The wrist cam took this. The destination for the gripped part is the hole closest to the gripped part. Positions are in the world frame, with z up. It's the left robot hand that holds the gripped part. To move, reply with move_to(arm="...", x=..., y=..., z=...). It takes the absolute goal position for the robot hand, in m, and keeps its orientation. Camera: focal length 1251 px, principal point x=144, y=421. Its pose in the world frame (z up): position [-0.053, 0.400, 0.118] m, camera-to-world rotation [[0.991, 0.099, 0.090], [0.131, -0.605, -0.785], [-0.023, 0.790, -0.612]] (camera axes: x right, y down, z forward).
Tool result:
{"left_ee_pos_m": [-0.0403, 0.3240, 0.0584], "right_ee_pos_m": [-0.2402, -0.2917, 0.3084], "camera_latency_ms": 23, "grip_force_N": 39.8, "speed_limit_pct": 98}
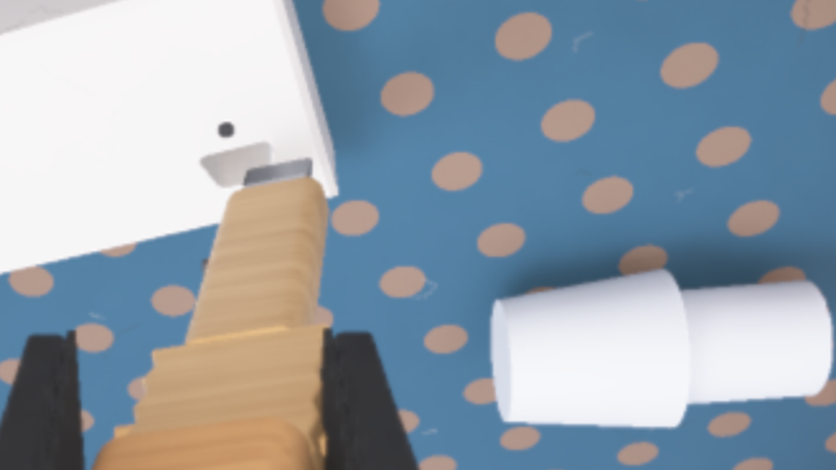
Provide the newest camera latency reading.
23 ms

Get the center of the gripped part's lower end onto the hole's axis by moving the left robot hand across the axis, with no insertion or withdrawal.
move_to(arm="left", x=-0.0446, y=0.3221, z=0.0584)
